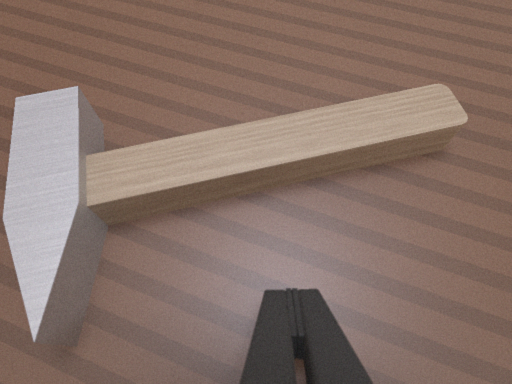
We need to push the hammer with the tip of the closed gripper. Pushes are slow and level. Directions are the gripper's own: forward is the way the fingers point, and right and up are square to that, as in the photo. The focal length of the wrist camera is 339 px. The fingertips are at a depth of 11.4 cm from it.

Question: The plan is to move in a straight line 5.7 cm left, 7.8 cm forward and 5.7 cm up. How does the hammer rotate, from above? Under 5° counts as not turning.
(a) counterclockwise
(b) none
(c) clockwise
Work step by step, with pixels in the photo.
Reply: The push goes from (290, 299) to (156, 87).
In the photo, it goes mostly up.
The center of mass is at (83, 183). Projected to the push's height, it's at (90, 190).
The push's line passes right of the center of mass.
Pushing up, right of the center of mass, turns it counterclockwise.
Answer: a

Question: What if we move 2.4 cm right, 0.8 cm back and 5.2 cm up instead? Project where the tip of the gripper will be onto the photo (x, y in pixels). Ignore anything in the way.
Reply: (395, 162)
